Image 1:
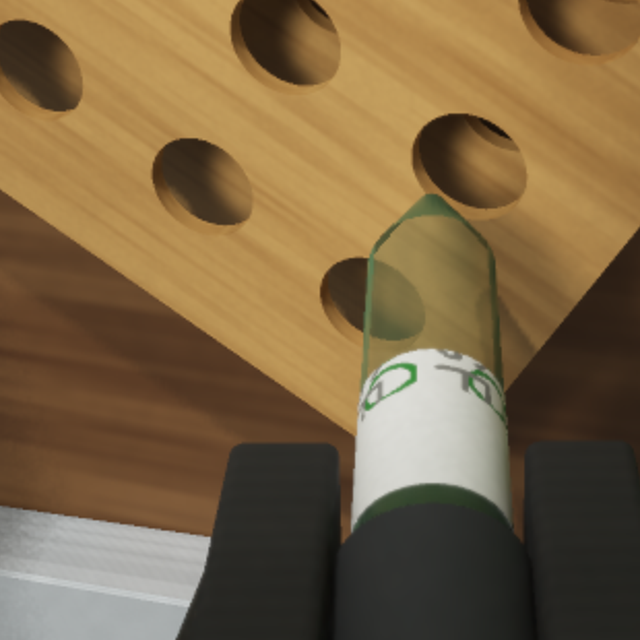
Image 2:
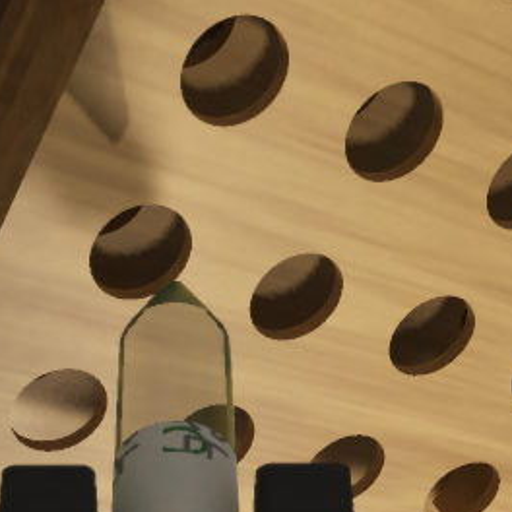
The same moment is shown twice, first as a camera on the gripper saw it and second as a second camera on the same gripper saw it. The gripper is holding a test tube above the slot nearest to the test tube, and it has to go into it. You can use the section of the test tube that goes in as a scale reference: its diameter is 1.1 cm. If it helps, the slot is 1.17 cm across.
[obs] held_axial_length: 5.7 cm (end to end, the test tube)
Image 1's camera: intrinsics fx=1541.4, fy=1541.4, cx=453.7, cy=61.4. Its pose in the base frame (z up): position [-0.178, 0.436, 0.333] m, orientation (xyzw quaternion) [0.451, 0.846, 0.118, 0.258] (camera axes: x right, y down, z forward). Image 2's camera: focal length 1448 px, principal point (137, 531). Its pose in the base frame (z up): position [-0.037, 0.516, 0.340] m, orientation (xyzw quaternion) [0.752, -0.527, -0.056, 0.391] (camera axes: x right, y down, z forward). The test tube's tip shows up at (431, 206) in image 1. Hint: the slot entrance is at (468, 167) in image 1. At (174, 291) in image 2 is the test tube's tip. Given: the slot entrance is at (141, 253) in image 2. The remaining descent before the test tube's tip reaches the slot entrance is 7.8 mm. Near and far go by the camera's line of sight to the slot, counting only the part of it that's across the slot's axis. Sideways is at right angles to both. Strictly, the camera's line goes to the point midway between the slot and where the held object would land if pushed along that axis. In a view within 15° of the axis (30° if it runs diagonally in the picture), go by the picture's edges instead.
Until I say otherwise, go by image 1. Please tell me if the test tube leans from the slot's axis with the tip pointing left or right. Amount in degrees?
Left, 18°

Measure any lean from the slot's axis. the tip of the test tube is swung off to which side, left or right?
left
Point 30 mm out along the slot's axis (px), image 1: (346, 353)
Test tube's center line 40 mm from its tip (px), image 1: (432, 526)
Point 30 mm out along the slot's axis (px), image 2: (247, 420)
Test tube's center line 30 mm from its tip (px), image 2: (175, 485)
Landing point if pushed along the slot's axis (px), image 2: (149, 252)
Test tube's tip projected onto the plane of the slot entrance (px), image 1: (459, 164)

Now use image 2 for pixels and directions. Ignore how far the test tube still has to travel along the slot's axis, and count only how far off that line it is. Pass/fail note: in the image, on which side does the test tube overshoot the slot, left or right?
Right

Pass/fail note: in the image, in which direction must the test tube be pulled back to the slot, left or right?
Left
